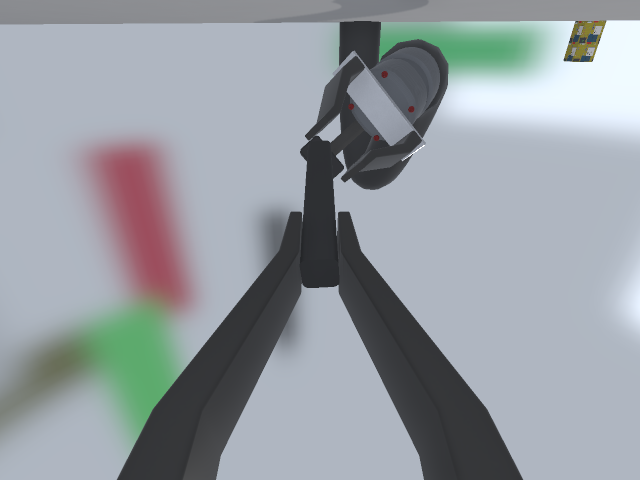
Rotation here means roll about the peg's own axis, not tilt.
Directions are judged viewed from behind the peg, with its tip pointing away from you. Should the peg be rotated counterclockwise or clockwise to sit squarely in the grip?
clockwise
